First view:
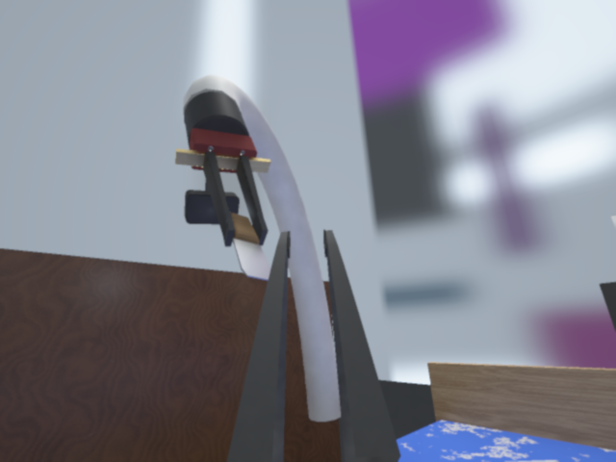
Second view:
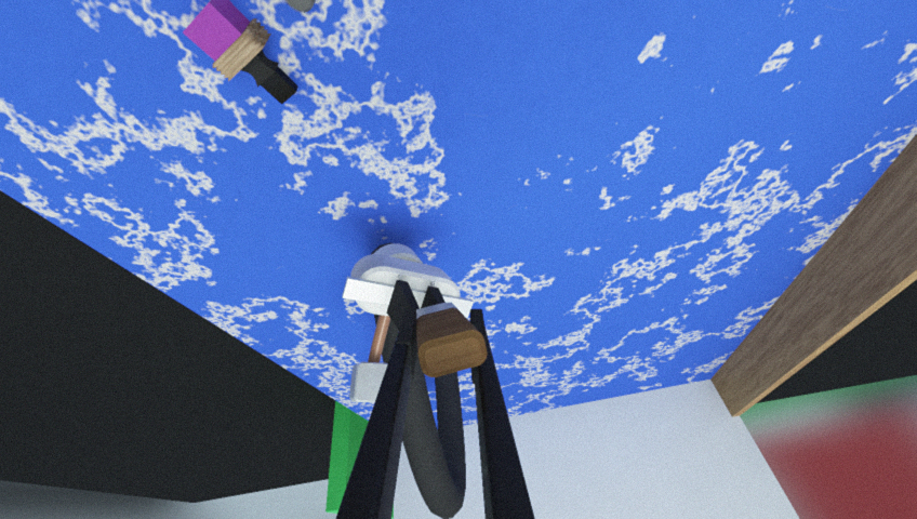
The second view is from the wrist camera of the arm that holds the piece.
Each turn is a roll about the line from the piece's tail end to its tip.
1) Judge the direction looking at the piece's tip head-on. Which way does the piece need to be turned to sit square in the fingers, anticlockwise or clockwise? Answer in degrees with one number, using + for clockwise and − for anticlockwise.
-13
